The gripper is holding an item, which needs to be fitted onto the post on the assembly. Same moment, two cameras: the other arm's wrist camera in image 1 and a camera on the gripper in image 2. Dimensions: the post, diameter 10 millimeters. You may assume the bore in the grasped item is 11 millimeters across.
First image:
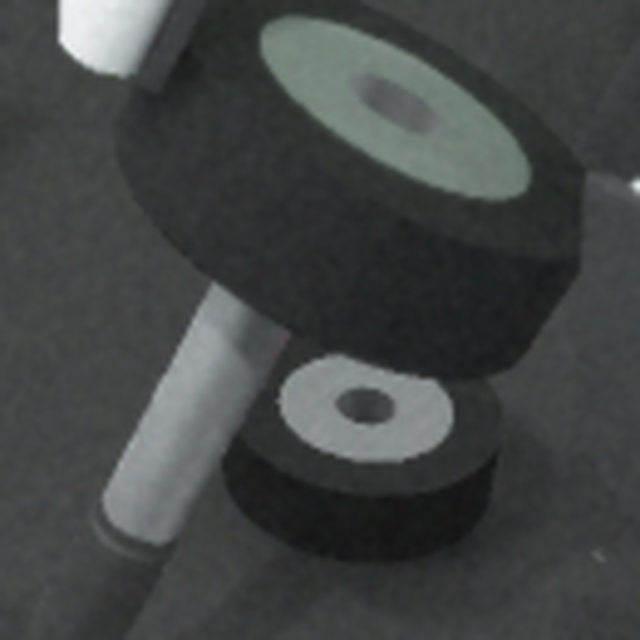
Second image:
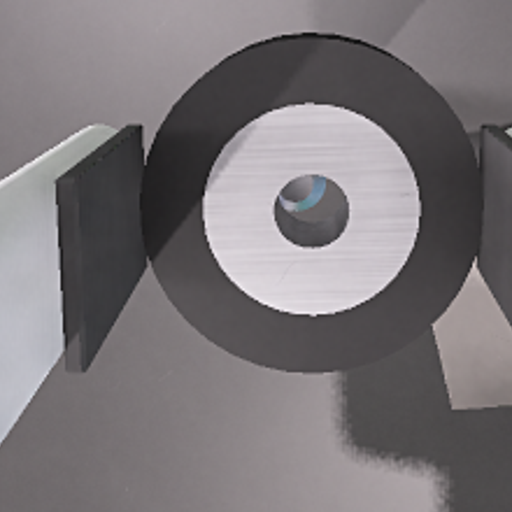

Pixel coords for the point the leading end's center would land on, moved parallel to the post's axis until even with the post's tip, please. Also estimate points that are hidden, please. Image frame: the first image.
(314, 246)

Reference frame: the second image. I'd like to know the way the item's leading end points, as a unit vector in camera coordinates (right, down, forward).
[0.00, -0.20, 0.98]

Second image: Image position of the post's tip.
(294, 184)

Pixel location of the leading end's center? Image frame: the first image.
(324, 228)

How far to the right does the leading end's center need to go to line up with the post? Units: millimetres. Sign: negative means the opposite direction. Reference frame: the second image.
-2.9

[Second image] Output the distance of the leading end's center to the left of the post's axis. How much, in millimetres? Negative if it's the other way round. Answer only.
-2.9

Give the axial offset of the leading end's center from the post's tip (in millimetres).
2.4

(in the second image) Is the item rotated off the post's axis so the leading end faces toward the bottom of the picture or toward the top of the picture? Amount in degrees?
0°

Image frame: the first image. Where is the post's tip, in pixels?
(290, 236)

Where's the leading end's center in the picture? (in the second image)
(311, 188)

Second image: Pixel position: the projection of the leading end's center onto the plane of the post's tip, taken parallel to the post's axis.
(312, 185)

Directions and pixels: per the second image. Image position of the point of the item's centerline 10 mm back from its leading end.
(311, 202)

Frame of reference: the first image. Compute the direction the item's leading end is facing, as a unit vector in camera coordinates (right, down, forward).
[-0.41, 0.77, 0.49]

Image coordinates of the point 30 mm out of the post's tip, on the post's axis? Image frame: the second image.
(282, 230)

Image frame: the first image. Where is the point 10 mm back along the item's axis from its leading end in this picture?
(369, 152)
